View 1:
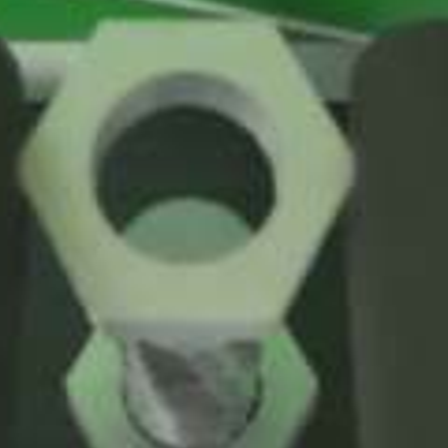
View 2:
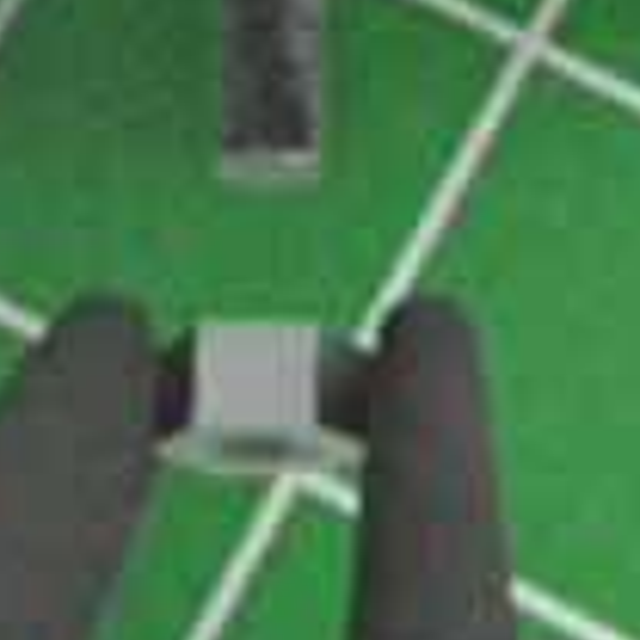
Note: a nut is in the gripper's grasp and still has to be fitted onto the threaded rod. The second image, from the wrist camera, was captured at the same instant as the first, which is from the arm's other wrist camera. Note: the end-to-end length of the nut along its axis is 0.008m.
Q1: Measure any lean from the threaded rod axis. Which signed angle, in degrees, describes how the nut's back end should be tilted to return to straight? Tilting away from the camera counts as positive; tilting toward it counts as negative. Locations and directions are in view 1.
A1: +8°
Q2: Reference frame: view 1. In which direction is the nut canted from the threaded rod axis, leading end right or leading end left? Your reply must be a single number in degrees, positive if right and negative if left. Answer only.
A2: 0
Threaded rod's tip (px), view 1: x=188, y=272
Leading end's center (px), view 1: x=186, y=195
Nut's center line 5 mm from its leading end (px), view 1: x=186, y=178
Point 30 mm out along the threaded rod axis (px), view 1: x=184, y=108
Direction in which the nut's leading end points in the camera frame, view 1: [0.00, 0.39, 0.92]
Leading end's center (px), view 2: x=265, y=351
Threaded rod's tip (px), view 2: x=267, y=173
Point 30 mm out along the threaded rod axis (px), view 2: x=263, y=527
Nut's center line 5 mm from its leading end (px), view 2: x=263, y=409
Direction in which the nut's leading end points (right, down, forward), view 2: [0.00, -0.93, 0.37]
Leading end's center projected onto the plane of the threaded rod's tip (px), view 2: x=267, y=173
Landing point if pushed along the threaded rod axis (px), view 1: x=188, y=271
